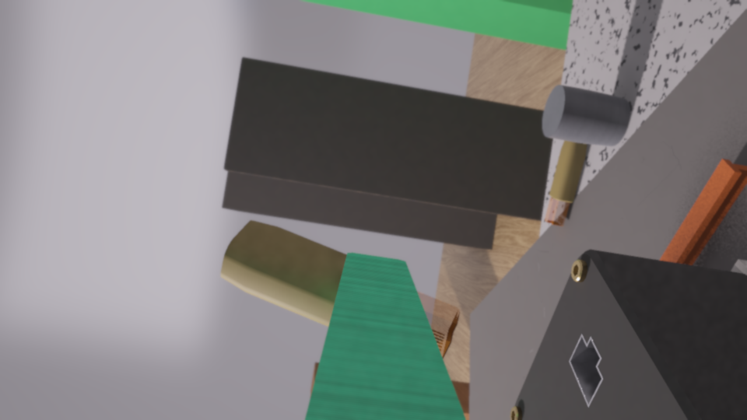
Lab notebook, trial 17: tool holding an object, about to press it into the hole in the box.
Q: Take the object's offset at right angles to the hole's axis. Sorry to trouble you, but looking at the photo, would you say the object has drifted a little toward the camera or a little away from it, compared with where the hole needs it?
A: away
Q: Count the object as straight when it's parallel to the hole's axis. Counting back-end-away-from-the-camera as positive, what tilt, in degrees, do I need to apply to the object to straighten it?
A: -7 degrees
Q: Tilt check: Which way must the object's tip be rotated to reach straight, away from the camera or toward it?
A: The tip must be rotated 7° away from the camera.
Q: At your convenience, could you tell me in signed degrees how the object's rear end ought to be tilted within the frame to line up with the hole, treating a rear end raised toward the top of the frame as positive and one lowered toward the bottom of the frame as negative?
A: -14°
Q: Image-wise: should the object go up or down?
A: Down
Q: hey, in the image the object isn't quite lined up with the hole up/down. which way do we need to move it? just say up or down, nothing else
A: down
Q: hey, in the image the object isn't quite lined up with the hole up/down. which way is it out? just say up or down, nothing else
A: up
